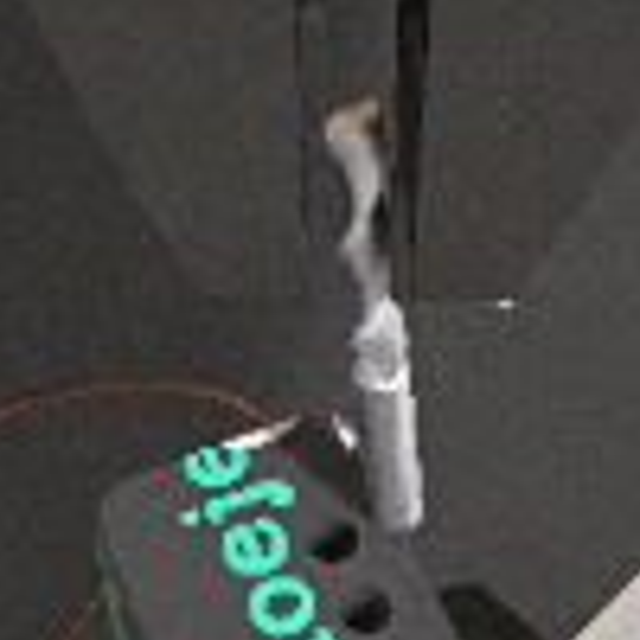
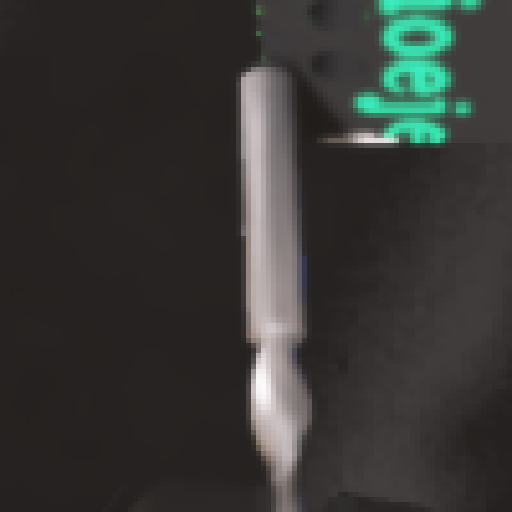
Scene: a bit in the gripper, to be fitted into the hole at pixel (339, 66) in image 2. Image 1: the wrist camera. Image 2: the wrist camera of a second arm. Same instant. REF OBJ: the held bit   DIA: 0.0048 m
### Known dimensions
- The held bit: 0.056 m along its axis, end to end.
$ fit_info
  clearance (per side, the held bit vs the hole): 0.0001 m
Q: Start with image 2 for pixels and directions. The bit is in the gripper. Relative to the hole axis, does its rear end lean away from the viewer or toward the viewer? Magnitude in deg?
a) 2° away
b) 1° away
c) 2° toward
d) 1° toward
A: a
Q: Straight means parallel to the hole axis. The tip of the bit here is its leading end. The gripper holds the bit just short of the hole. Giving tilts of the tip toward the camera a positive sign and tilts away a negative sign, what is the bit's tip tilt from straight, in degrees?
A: +2°
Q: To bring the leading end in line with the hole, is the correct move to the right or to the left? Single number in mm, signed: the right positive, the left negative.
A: 6.5
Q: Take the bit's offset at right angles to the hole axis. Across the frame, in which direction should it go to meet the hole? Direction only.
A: right
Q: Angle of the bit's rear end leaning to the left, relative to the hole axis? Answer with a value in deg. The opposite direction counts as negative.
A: -5
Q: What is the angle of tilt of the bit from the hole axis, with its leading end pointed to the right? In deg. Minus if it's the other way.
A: -5
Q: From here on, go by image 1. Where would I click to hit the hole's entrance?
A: (331, 539)
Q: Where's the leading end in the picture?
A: (396, 512)
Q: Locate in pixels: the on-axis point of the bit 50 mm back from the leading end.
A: (355, 170)
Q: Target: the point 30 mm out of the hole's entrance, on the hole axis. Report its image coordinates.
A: (335, 360)
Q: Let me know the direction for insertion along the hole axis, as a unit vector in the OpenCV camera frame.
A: [-0.01, 0.51, 0.86]
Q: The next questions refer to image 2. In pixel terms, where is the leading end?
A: (266, 76)
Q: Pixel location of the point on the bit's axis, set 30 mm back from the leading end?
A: (280, 400)
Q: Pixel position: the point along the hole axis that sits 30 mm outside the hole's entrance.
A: (328, 382)
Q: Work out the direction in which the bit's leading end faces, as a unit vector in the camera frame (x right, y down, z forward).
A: [-0.09, -0.84, 0.53]
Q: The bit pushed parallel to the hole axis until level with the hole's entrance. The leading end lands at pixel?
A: (267, 63)
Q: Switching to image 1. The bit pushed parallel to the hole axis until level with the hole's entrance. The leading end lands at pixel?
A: (395, 519)
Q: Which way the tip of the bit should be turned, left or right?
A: It should be turned to the left.
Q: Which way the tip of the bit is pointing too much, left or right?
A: It points too much to the right.
